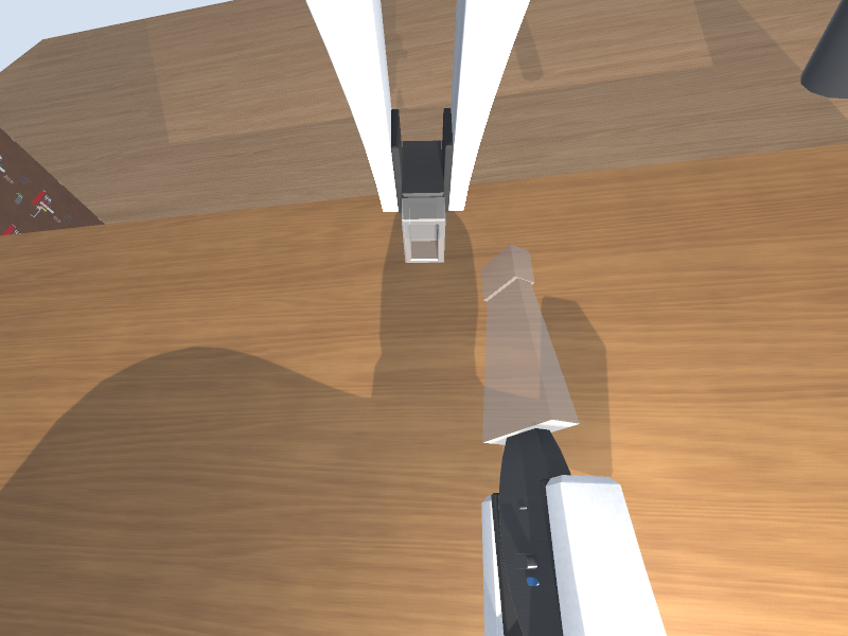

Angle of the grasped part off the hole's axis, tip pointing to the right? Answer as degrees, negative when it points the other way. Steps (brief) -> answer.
Tip at (504, 260)
50 mm back along its center line: (532, 468)
If it were straight, that would be at (533, 467)
The difference has a component of 1.0 px to the left
At about 5.27 px/mm, that's 1.0 / 5.27 = 0.2 mm
Its tail end leans asin(0.2 / 50) = 0° that way
So: 0
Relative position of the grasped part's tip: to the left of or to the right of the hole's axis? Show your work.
Tip at (504, 260), hole at (424, 243)
Gap along the axis ≈ 5.0 mm
Pushed straight in, it lands at (501, 244)
Its miss has a component of 77.3 px to the right
Scale that way ≈ 3.92 px/mm
Offset = 77.3 / 3.92 = 19.7 mm
So: right
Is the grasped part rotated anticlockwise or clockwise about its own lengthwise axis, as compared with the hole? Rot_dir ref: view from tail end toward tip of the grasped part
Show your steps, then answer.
Across its tip, its midline runs from (495, 257) to (512, 263)
Matched to the hole, that would run from (492, 260) to (515, 260)
So it's rolled about 30° clockwise
So: clockwise
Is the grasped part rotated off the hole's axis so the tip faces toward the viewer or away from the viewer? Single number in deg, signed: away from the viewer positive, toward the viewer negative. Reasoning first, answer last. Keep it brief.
Tip at (504, 260)
50 mm back along its center line: (532, 468)
If it were straight, that would be at (533, 467)
The difference has a component of 1.1 px away from the viewer
At about 1.04 px/mm, that's 1.1 / 1.04 = 1.1 mm
Its tail end leans asin(1.1 / 50) = 1° that way, so its tip points toward the viewer
So: -1
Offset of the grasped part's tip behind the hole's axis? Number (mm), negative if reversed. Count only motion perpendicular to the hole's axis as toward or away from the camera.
3.6
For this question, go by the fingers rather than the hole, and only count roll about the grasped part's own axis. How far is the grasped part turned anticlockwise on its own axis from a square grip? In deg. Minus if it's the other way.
-9
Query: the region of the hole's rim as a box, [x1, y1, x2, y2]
[409, 225, 438, 259]
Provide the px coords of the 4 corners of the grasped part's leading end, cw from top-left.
(481, 269), (510, 244), (527, 251), (498, 274)
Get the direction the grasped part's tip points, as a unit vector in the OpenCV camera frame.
[-0.02, -0.88, 0.48]
